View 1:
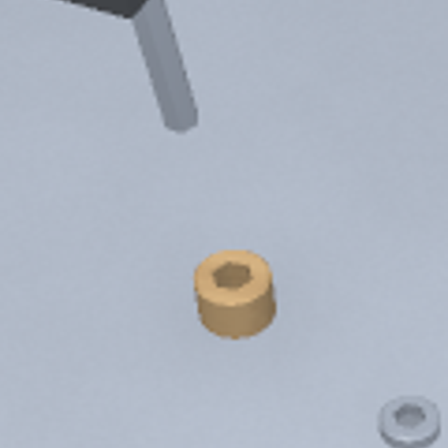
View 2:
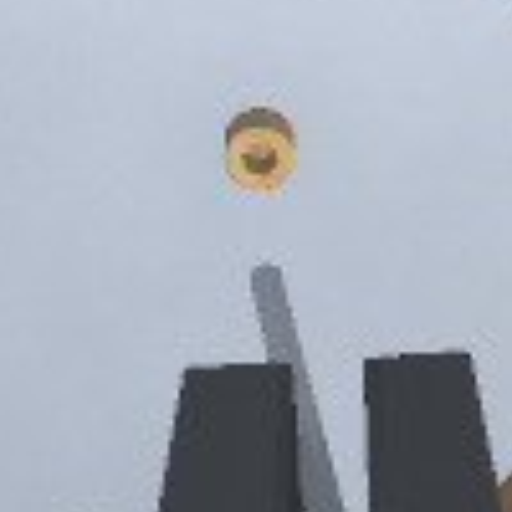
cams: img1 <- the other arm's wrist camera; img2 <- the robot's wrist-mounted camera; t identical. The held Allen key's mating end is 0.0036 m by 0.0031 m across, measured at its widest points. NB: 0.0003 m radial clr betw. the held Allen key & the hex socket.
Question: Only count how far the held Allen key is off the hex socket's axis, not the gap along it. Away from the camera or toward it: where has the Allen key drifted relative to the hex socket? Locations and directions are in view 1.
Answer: Away from it
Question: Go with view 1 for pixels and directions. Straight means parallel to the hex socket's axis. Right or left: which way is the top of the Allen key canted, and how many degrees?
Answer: Left, 5 degrees
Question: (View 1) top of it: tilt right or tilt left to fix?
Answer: right
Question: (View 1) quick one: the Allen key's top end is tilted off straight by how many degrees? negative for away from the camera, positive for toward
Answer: +6°
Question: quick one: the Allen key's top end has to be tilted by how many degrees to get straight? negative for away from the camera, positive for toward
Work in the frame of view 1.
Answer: -6°
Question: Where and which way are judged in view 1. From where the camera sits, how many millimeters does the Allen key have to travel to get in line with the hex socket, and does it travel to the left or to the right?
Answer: 2.5 mm, to the right
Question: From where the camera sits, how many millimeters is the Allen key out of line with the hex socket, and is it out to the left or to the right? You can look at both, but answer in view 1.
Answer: 2.5 mm, to the left
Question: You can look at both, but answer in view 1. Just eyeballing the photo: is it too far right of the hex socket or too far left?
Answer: It's too far left.
